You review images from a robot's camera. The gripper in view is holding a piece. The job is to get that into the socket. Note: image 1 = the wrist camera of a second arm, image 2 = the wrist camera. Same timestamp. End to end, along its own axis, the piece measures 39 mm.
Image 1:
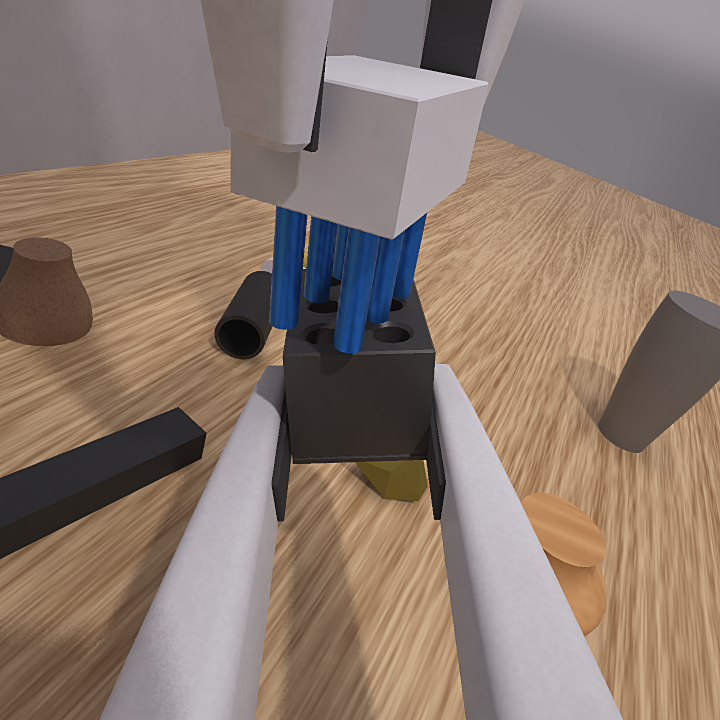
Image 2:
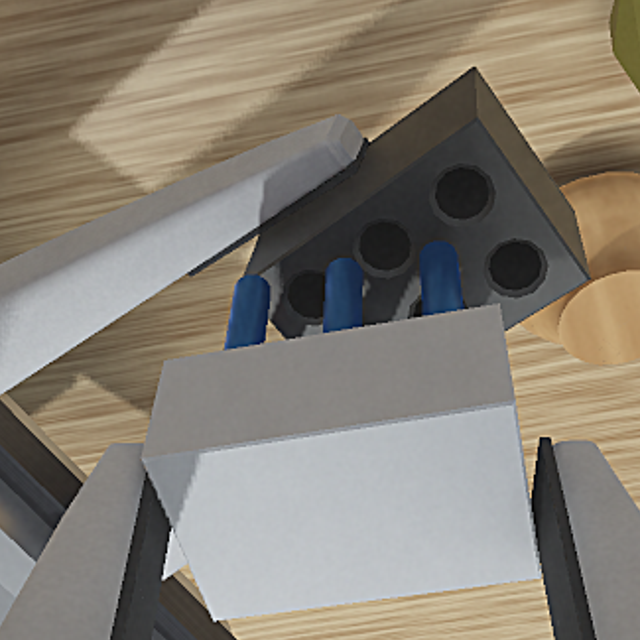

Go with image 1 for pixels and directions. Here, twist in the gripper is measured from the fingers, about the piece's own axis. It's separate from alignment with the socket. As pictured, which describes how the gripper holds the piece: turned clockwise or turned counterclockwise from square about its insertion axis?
It's held turned counterclockwise from square.

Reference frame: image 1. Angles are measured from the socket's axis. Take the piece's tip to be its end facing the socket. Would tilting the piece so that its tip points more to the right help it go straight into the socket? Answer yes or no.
yes

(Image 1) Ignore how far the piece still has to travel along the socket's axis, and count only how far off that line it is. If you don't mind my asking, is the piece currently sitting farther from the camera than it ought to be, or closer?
closer

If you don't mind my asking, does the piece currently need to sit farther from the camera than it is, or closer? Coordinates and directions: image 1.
farther

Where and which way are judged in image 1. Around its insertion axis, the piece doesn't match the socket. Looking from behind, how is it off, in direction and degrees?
Clockwise by 25.9°

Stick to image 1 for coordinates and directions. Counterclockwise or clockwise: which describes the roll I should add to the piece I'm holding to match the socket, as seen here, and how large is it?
Counterclockwise, 25.9°.

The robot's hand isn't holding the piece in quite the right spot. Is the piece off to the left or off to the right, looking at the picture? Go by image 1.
It's off to the left.

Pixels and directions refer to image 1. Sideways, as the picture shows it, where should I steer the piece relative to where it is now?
Further right
